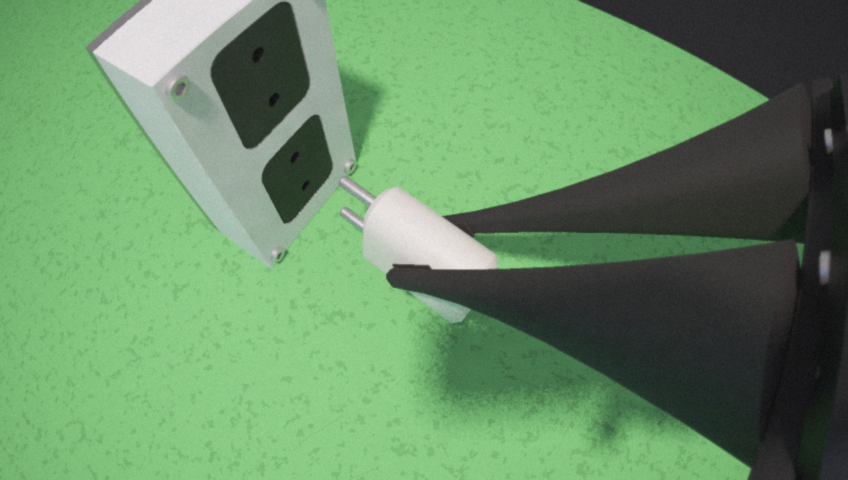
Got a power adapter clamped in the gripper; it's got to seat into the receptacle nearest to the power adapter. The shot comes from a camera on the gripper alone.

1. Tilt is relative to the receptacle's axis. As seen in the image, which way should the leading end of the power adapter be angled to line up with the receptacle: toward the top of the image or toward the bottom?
bottom
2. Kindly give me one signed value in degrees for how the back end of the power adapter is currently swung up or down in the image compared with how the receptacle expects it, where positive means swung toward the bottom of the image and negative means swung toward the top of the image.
+5°
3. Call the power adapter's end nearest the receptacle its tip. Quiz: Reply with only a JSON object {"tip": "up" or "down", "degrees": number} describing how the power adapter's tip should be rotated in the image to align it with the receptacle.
{"tip": "down", "degrees": 5}
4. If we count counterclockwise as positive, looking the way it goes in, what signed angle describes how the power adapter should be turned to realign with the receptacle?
7°
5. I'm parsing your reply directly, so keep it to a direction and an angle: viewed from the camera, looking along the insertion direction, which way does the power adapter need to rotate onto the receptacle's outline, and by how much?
counterclockwise 7°
